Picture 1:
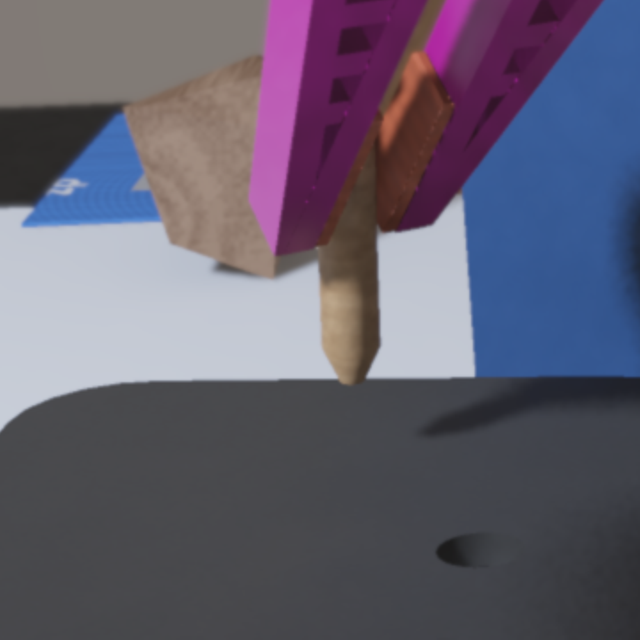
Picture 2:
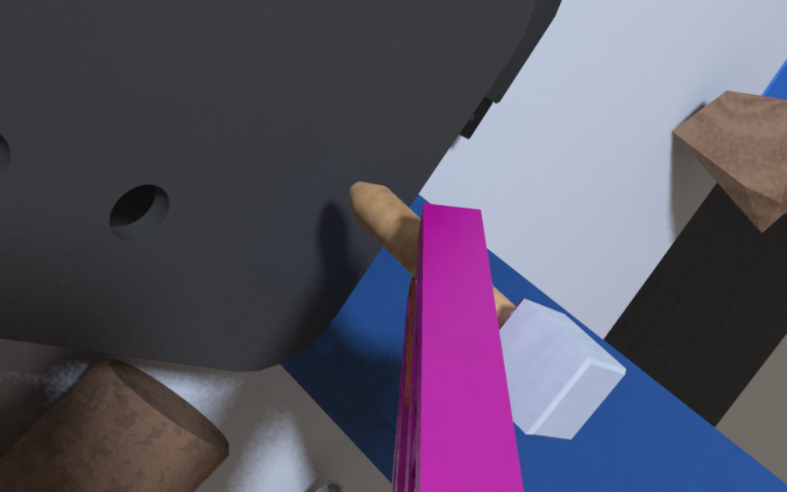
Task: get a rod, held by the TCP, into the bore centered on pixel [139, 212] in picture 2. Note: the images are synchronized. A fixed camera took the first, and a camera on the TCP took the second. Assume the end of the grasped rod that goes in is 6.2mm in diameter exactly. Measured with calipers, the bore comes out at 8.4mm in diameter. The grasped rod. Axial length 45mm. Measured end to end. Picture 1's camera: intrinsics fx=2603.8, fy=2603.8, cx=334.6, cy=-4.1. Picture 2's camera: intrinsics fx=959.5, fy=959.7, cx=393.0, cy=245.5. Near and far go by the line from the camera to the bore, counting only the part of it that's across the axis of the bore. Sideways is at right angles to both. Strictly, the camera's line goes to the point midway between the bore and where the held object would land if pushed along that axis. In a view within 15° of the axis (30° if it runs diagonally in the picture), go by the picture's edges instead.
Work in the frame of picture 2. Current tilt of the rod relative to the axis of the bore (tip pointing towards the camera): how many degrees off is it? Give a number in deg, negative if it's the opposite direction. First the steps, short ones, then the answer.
Tip at (356, 189)
30 mm back along its center line: (496, 322)
If it were straight, that would be at (506, 314)
The difference has a component of 1.8 px towards the camera
At about 3.65 px/mm, that's 1.8 / 3.65 = 0.5 mm
Its tail end leans asin(0.5 / 30) = 1° that way, so its tip points away from the camera
Answer: -1
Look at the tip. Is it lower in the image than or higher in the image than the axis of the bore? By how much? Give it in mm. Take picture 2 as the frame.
21.9 mm higher
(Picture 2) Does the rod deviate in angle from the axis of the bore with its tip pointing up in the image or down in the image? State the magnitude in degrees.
3 degrees up
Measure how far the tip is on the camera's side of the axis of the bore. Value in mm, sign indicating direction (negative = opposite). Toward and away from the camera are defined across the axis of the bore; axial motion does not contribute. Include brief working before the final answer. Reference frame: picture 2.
Picture 2: tip at (356, 189), bore at (139, 212)
Picture 1: tip at (352, 380), bore at (480, 549)
Let g be the gap along the axis, d the offset away from picture 2's camera, and s the offset downward in picture 2
s ≈ -21.9 mm
In picture 2 it looks 17.2 mm out along the axis: 0.7 g + 0.71 d + 0.09 s = 17.2
In picture 1 it looks 18.0 mm out along the axis: 0.92 g + 0.34 d - 0.16 s = 18.0
Solving: g = 9.1 mm, d = 18.0 mm
Answer: -18.0
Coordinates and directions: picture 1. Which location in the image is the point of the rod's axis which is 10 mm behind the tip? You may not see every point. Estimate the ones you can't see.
(349, 288)
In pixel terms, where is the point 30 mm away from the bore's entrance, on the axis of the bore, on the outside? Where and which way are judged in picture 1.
(458, 242)
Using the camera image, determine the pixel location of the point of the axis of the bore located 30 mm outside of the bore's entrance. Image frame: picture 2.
(272, 355)
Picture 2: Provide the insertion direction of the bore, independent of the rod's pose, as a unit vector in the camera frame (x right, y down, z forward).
[-0.63, -0.54, 0.55]
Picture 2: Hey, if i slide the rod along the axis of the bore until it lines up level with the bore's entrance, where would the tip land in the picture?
(319, 159)
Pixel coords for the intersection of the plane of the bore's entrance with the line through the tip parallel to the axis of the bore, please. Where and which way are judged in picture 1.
(358, 460)
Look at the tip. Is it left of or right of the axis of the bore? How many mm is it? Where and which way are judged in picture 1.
11.4 mm left
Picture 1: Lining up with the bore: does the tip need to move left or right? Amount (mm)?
11.4 mm right
